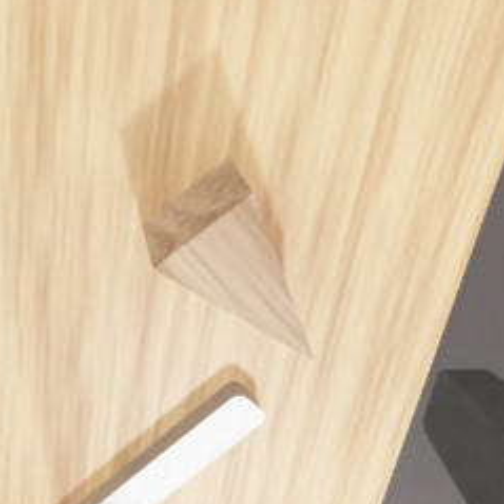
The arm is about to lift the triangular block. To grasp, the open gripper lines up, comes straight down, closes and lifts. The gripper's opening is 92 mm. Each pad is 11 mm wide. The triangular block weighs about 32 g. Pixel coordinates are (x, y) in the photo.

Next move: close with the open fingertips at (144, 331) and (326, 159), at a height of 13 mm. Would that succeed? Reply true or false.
true
